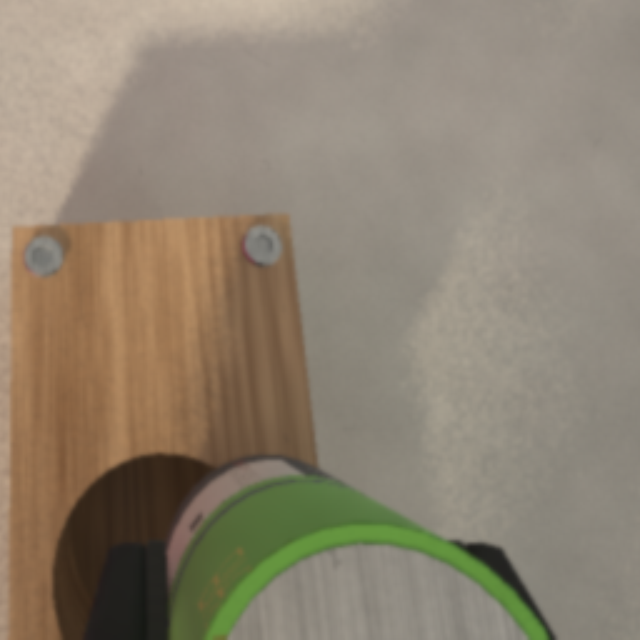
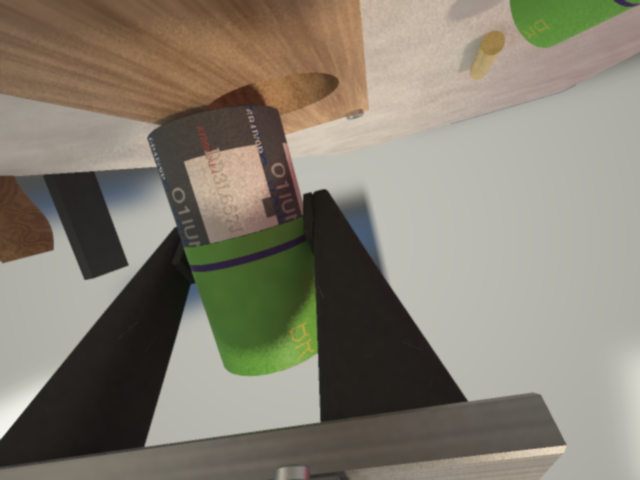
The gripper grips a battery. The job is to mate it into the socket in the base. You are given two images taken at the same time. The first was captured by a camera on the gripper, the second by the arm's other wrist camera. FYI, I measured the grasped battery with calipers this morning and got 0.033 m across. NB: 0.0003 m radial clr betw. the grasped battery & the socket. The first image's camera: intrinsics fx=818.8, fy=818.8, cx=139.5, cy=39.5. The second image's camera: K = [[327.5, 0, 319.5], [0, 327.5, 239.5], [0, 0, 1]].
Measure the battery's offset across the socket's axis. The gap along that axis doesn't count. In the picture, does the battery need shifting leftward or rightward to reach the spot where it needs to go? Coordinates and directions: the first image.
It needs shifting leftward.
